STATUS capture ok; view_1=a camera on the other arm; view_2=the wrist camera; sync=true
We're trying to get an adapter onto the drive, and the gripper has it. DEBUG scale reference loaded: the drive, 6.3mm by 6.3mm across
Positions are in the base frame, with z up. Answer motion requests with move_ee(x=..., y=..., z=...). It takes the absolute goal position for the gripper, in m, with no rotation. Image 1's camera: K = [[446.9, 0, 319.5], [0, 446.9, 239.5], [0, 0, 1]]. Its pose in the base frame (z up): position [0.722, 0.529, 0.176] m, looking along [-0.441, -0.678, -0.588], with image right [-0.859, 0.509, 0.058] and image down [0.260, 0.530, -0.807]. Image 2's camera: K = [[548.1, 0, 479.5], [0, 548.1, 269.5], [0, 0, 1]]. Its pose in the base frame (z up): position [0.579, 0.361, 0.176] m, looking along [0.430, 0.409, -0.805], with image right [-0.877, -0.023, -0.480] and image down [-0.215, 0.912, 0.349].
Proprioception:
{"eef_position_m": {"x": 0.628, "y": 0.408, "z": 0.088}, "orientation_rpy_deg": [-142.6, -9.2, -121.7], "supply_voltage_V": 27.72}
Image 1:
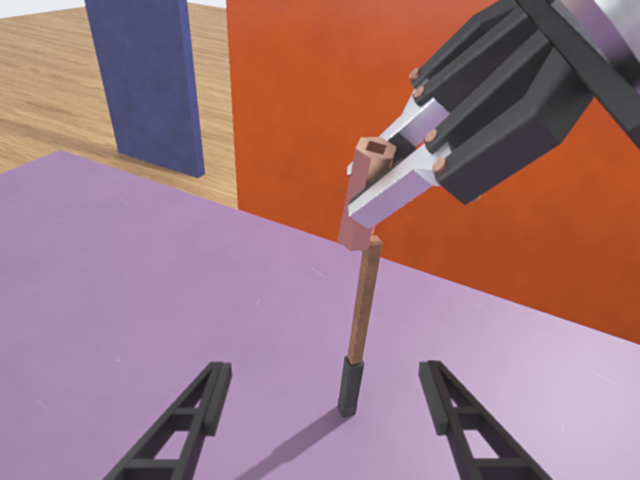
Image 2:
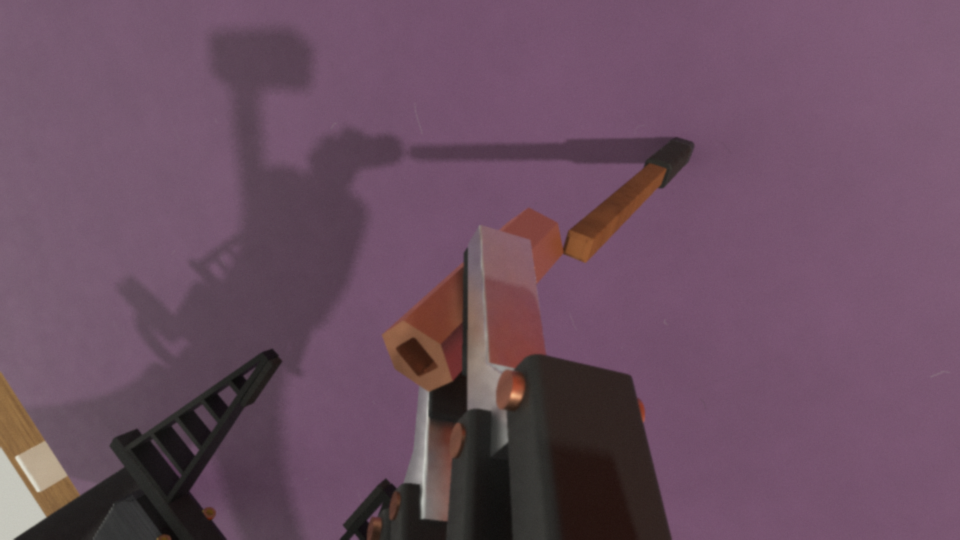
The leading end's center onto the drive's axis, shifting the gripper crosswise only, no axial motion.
move_ee(x=0.619, y=0.409, z=0.088)

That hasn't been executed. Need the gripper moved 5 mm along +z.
move_ee(x=0.628, y=0.408, z=0.093)

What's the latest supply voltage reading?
27.72 V
